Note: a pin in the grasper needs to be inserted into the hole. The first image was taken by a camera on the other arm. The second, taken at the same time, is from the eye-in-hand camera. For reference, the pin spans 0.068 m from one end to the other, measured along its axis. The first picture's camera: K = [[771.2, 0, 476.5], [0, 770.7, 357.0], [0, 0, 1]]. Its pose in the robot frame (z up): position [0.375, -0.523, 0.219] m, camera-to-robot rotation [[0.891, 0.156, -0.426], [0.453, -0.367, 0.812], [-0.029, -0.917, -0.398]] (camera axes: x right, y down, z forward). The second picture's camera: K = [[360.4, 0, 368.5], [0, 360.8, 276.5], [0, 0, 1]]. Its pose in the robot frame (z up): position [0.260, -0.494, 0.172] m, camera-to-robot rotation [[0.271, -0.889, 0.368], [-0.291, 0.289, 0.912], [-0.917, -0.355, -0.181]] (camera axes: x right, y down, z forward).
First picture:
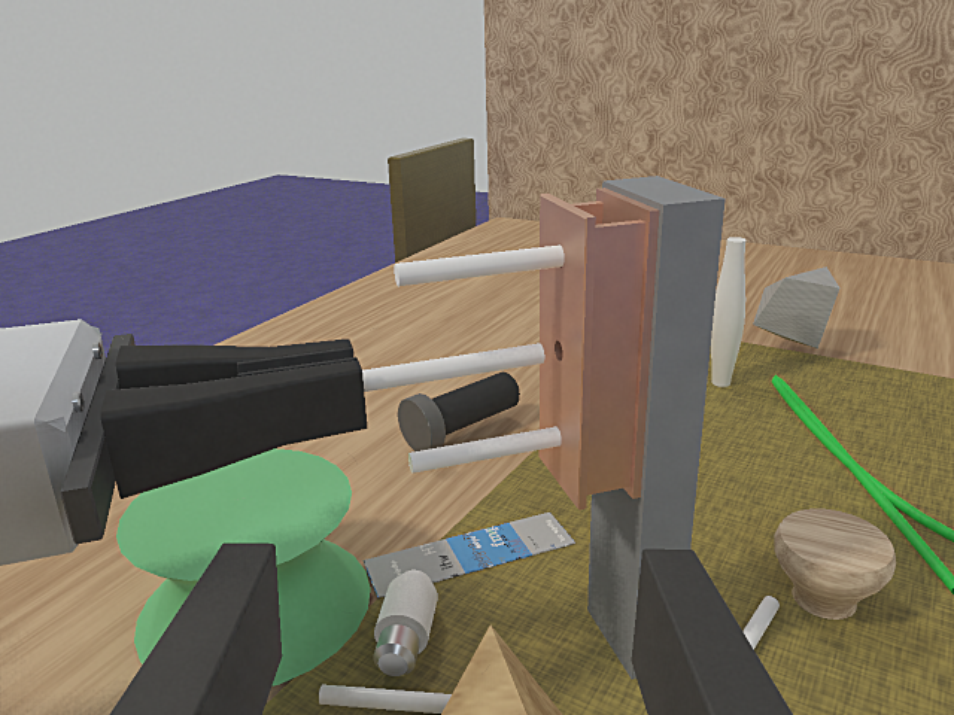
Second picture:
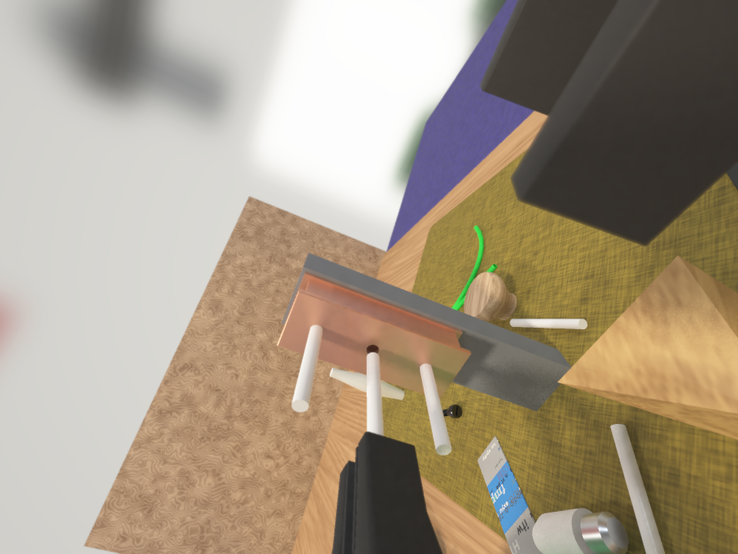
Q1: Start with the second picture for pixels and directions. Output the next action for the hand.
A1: It's lined up and straight, so guide it straight in.
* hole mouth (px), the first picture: (558, 350)
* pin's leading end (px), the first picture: (540, 353)
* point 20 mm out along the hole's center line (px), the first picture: (497, 360)
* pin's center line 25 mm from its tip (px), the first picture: (463, 365)
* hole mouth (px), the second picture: (372, 350)
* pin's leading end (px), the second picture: (372, 357)
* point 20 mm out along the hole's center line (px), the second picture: (373, 377)
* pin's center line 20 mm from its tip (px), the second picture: (373, 386)
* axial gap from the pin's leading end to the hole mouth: 5.9 mm
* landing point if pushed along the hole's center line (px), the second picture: (372, 350)
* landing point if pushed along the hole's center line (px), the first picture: (558, 350)
